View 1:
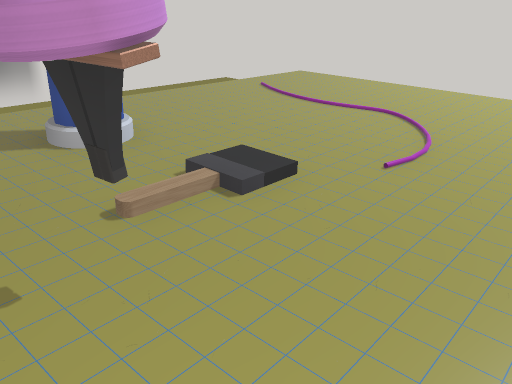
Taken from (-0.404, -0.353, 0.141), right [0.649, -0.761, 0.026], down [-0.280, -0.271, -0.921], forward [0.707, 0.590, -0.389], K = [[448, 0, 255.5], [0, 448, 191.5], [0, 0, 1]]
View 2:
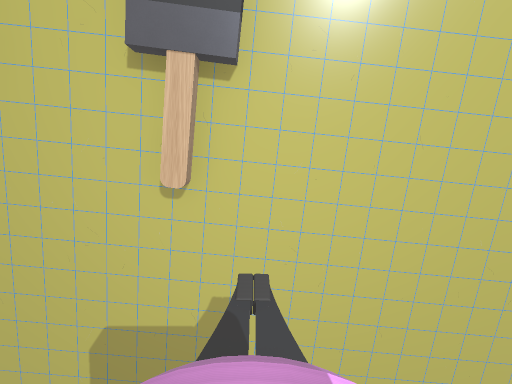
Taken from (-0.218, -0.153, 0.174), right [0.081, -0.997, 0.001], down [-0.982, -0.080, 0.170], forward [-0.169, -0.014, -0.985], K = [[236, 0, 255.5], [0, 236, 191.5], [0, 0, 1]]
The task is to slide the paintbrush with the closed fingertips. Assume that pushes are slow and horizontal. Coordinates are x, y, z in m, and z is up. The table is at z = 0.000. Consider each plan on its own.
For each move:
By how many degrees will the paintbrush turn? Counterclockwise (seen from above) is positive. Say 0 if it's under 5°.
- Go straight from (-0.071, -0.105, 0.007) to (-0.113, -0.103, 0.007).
0
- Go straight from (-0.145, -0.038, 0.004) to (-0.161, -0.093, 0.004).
21
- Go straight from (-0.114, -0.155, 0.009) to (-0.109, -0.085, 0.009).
34
